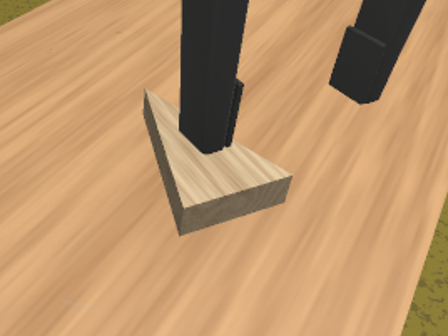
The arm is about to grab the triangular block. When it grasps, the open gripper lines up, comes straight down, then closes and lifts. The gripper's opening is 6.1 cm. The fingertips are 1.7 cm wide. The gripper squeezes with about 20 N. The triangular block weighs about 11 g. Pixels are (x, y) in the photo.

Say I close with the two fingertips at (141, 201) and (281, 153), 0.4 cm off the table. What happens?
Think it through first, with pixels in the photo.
Way in: clear.
The fingers overlap it by 0.8 cm from their tips.
Width at the pads: 3.6 cm
Once gripped, the pads press on it about 15° from head-on.
Weight: about 11 g
Center of mass: (201, 165), 0.6 cm horizontally from the middle of where it's gripped
The pads can hold that.
Answer: It's held firmly, and lifts cleanly.
